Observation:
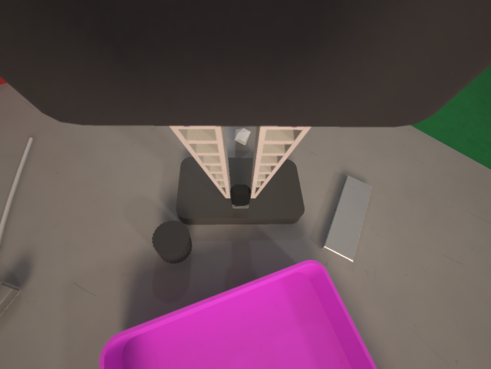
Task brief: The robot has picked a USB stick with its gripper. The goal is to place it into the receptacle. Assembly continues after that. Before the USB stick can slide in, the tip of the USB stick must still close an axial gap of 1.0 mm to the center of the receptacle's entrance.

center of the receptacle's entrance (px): (240, 204)
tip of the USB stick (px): (240, 204)
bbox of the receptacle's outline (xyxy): [233, 202, 247, 207]
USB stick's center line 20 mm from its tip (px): (240, 197)
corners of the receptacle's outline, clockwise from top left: (233, 202), (247, 202), (247, 207), (233, 207)
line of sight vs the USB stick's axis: 16°
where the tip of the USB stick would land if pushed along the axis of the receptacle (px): (240, 204)
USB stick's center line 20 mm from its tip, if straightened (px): (242, 193)
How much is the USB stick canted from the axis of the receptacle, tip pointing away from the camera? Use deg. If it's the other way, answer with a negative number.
+11
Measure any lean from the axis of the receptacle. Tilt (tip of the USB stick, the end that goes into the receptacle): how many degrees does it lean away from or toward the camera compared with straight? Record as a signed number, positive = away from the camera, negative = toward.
11°
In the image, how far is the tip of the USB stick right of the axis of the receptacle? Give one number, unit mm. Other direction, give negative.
0
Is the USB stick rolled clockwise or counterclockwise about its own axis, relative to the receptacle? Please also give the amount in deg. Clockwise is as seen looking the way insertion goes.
2° clockwise
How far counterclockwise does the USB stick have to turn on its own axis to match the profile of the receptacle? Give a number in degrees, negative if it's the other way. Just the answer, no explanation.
+2
